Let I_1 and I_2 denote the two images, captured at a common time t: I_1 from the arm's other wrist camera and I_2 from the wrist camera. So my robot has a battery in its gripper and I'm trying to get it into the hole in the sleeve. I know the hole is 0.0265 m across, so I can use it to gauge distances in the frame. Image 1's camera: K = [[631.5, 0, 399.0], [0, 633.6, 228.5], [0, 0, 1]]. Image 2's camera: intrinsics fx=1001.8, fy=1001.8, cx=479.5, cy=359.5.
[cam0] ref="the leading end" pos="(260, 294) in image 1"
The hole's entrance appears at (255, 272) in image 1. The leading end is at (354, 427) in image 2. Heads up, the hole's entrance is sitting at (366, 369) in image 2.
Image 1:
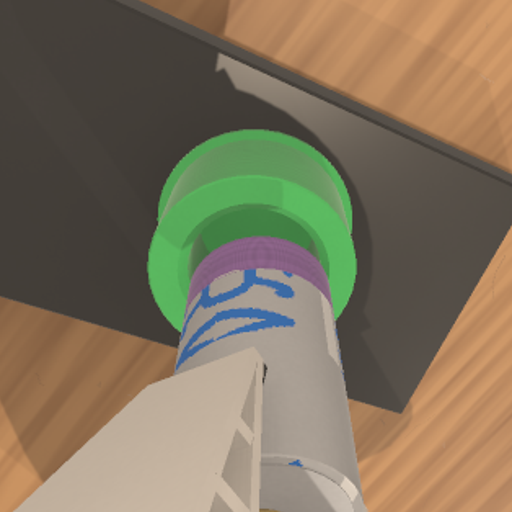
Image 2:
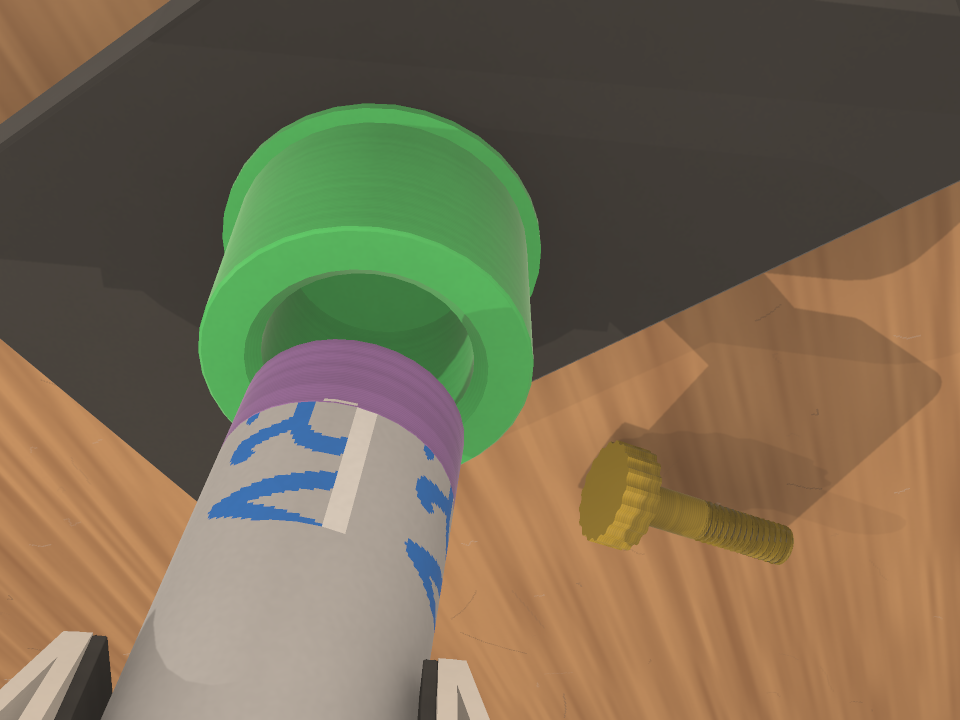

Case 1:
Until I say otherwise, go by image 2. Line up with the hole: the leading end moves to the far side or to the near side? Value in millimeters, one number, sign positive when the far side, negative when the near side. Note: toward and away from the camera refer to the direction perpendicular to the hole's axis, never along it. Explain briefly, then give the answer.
Image 2: leading end at (354, 427), hole at (366, 369)
Image 1: leading end at (260, 294), hole at (255, 272)
Let g be the gap along the axis, d the offset away from image 2's camera, and s the offset to the right in image 2
s ≈ -0.5 mm
In image 2 it looks 6.8 mm out along the axis: 0.65 g + 0.76 d = 6.8
In image 1 it looks 4.1 mm out along the axis: 0.46 g - 0.42 d - 0.78 s = 4.1
Solving: g = 9.1 mm, d = 1.2 mm
So: -1.2
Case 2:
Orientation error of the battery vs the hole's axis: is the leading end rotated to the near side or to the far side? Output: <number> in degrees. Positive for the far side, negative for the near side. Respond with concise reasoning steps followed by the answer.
Leading end at (354, 427)
30 mm back along its center line: (292, 638)
If it were straight, that would be at (322, 648)
The difference has a component of 5.4 px to the near side
At about 6.2 px/mm, that's 5.4 / 6.2 = 0.9 mm
Its back end leans asin(0.9 / 30) = 2° that way, so its leading end points to the far side
So: +2
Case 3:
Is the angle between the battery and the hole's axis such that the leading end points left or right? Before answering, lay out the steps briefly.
Leading end at (354, 427)
30 mm back along its center line: (292, 638)
If it were straight, that would be at (322, 648)
The difference has a component of 31.3 px left
At about 10.78 px/mm, that's 31.3 / 10.78 = 2.9 mm
Its back end leans asin(2.9 / 30) = 6° that way, so its leading end points right
So: Right
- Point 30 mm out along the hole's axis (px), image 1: (250, 359)
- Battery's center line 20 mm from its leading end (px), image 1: (260, 366)
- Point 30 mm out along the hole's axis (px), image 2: (339, 563)
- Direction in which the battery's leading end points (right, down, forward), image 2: [0.09, -0.60, 0.79]
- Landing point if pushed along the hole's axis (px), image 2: (361, 376)
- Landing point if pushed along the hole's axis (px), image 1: (261, 272)
